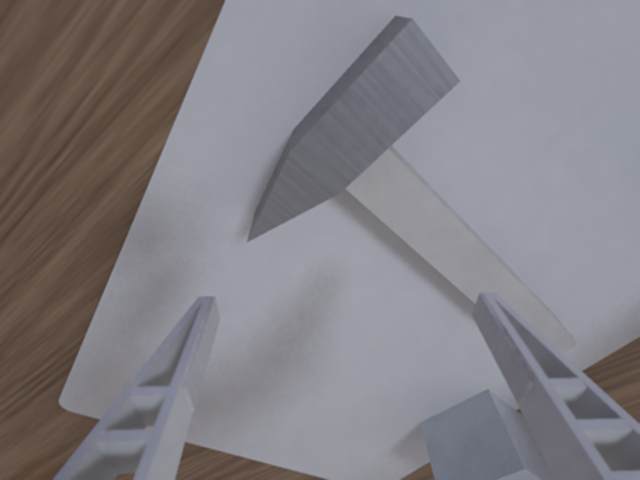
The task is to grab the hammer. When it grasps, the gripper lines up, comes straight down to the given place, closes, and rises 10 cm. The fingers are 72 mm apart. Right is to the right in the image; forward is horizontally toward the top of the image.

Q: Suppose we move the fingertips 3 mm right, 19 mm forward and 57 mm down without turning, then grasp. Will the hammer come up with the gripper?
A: No.
